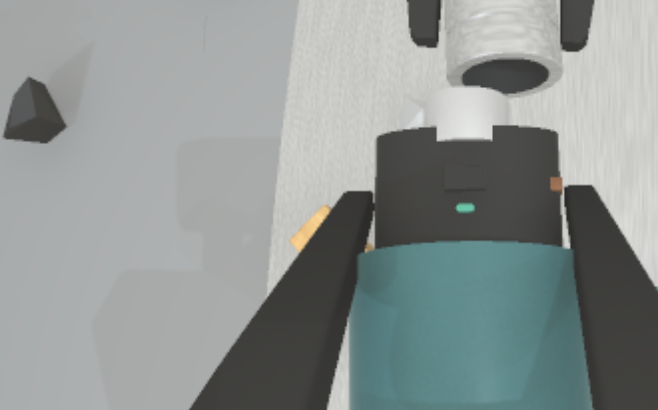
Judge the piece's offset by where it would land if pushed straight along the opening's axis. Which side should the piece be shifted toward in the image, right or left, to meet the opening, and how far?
Right, 8 mm

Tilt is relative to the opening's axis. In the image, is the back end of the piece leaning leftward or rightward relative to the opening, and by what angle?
Leftward, 2°

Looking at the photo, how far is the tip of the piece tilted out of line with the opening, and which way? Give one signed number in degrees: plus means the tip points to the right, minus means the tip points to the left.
2°

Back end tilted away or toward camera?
away

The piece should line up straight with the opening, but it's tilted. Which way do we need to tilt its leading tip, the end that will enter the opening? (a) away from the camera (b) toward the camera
a

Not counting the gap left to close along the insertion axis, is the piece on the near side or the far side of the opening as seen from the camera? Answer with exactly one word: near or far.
near
